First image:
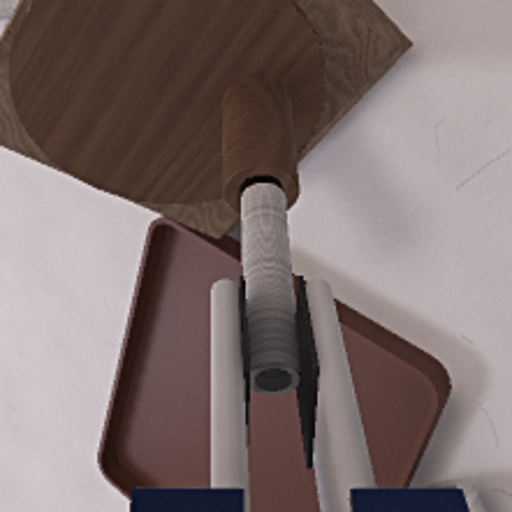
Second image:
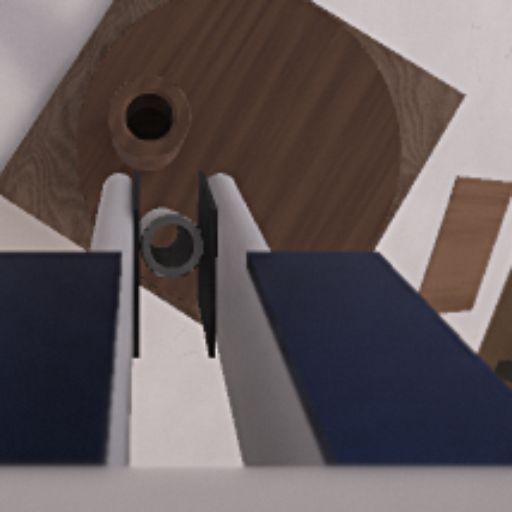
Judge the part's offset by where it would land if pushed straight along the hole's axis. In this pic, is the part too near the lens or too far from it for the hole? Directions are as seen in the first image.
Too near

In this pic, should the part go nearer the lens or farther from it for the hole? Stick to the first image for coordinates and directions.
Farther

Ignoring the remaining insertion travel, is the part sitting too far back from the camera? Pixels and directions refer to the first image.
No.

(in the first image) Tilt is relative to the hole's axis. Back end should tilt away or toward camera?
away

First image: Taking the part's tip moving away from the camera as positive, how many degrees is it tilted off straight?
3°
